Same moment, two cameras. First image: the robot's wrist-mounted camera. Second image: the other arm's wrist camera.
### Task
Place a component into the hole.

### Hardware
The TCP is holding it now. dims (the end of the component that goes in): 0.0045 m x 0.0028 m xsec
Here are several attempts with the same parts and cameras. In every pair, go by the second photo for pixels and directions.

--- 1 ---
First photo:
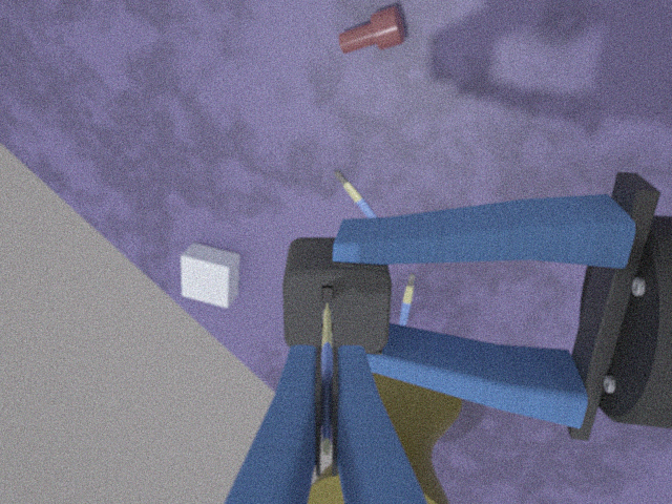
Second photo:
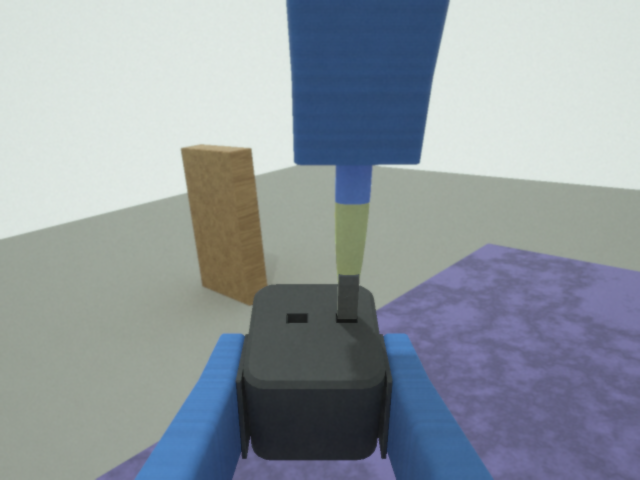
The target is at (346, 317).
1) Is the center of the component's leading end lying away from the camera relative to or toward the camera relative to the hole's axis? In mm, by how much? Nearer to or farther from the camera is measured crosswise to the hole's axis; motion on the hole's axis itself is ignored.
0.0 mm
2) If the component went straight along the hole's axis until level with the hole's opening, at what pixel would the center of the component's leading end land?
(346, 317)

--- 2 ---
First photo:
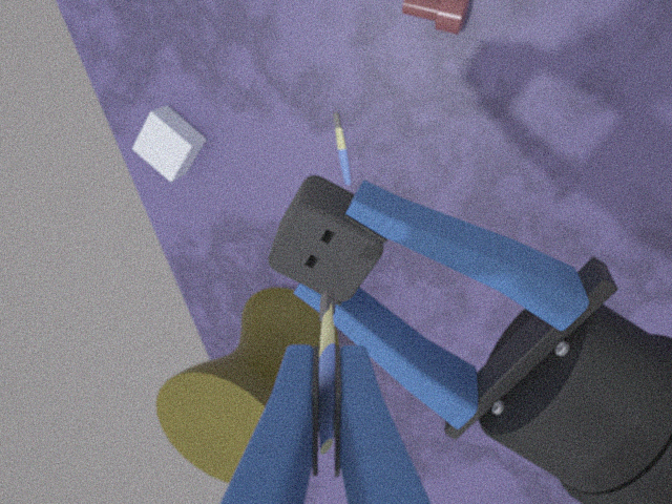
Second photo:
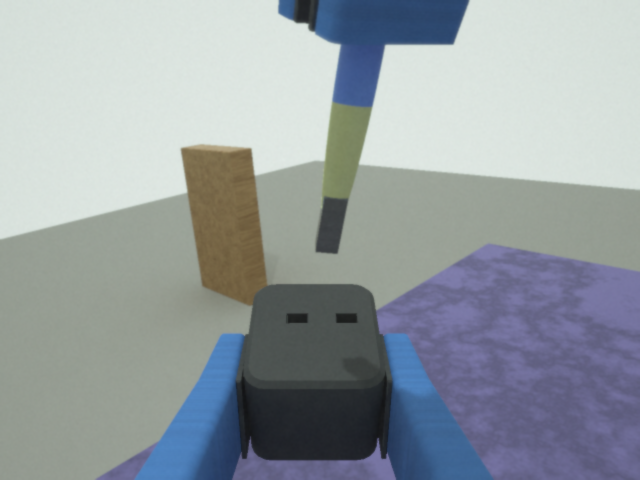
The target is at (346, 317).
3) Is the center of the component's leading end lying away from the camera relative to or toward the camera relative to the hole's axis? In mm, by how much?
Toward, 5.2 mm
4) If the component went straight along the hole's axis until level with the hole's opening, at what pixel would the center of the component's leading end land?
(324, 332)

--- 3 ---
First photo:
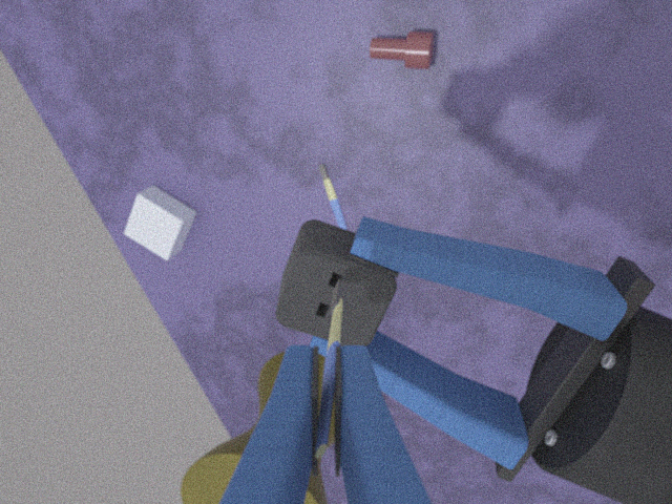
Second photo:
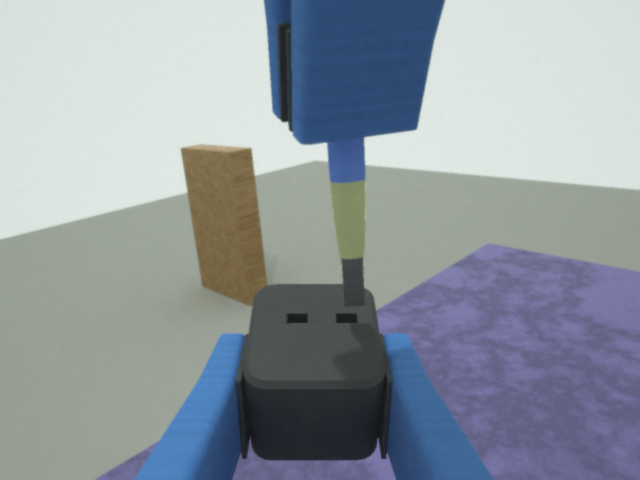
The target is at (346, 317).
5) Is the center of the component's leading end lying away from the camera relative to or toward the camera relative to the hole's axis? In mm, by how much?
Toward, 0.9 mm
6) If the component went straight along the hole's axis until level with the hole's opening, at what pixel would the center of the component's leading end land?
(353, 321)

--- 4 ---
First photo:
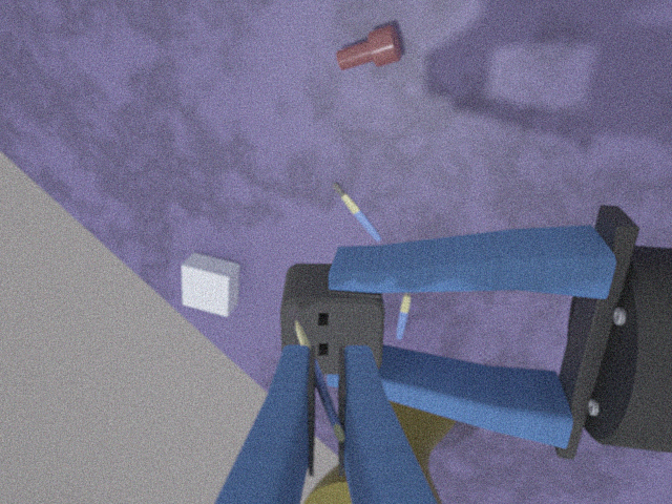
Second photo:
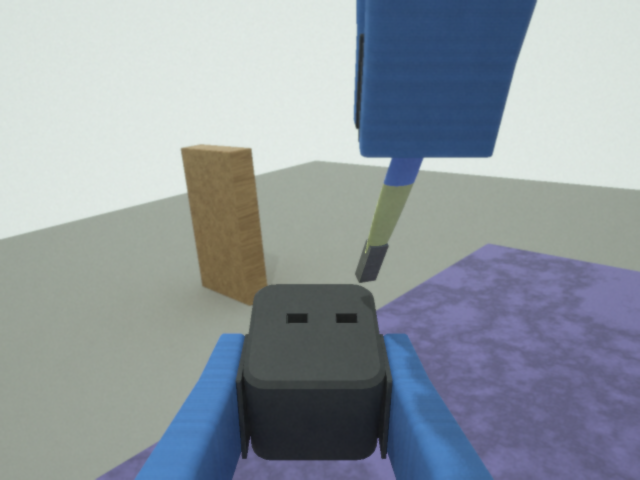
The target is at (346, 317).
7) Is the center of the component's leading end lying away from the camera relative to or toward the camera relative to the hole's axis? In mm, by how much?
Away, 9.4 mm
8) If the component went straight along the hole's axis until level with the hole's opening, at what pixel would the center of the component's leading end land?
(364, 293)

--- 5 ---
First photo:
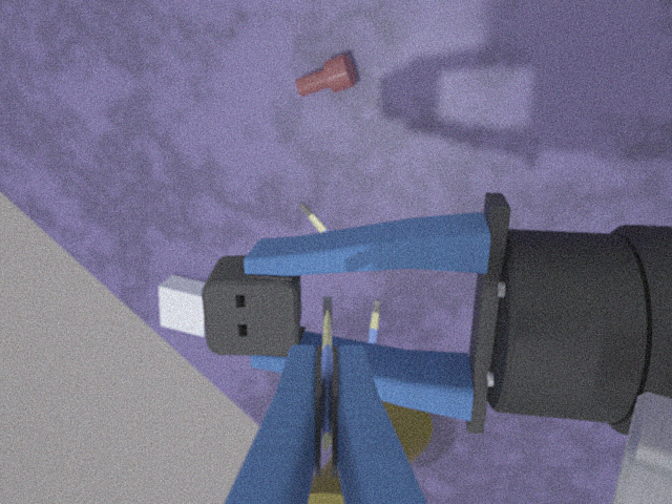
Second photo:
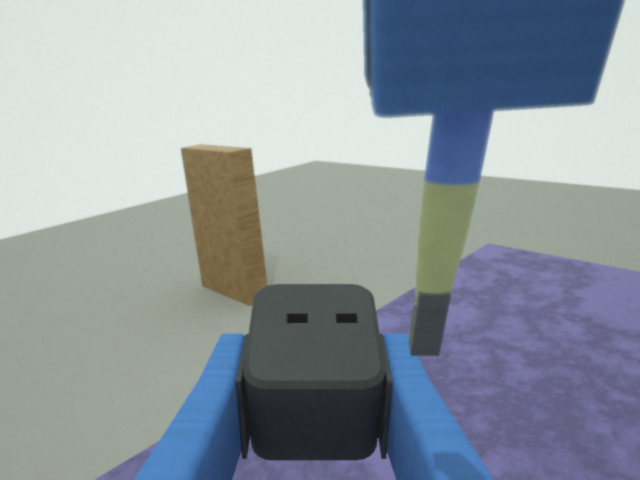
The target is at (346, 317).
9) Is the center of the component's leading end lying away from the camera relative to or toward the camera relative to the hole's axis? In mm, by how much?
Toward, 28.4 mm
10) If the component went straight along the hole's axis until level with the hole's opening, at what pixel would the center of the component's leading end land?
(409, 432)
